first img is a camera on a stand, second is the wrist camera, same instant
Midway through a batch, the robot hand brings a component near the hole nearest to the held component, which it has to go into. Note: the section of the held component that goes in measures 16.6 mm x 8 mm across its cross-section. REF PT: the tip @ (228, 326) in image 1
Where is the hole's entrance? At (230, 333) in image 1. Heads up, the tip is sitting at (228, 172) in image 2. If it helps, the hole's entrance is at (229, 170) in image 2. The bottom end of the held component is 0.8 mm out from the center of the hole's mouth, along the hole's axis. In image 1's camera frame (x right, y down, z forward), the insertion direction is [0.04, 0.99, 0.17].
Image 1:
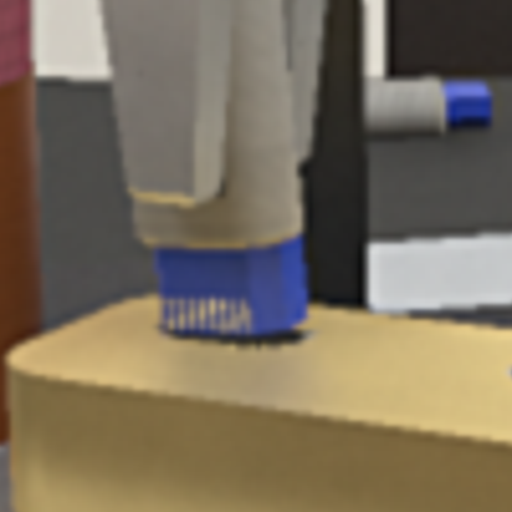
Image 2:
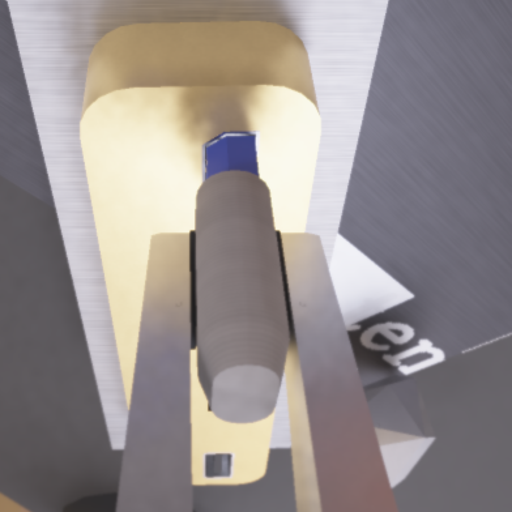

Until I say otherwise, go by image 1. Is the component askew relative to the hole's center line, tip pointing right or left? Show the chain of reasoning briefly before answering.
Tip at (228, 326)
10 mm back along its center line: (219, 241)
If it were straight, that would be at (225, 241)
The difference has a component of 6.2 px left
At about 8.85 px/mm, that's 6.2 / 8.85 = 0.7 mm
Its rear end leans asin(0.7 / 10) = 4° that way, so its tip points right
Answer: right

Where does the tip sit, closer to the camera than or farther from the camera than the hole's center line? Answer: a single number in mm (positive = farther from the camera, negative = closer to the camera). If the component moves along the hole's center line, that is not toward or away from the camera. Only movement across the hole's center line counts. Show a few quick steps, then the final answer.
Image 1: tip at (228, 326), hole at (230, 333)
Image 2: tip at (228, 172), hole at (229, 170)
Let g be the gap along the axis, d the offset away from image 1's camera, and s the offset to the right in image 1
s ≈ -0.3 mm
In image 1 it looks 0.8 mm out along the axis: 0.97 g + 0.26 d = 0.8
In image 2 it looks -0.2 mm across the axis (right is positive): 0.9 d + 0.43 s = -0.2
Solving: g = 0.8 mm, d = -0.1 mm
Answer: -0.1

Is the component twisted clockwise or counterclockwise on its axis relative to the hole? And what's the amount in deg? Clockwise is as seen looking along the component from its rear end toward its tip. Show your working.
Across its tip, its midline runs from (166, 323) to (291, 329)
Matched to the hole, that would run from (165, 324) to (292, 328)
So it's rolled about 1° clockwise
Answer: 1° clockwise

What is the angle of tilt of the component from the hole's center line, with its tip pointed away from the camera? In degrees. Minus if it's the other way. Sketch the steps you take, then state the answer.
If it were straight, the component would be seen about 75° from end-on
It's seen about 78° from end-on
Its rear end leans 78 - 75 = 3° farther from the camera, so its tip points closer to the camera
Answer: -3
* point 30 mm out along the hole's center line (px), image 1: (224, 76)
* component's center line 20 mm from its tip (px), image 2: (234, 256)
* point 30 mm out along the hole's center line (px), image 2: (238, 313)
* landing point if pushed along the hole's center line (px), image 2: (228, 169)
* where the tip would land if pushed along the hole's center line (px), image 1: (228, 333)

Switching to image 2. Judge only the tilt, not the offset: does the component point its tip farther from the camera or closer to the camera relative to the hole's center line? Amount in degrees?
5° farther

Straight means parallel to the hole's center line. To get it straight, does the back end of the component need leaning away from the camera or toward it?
Away from the camera
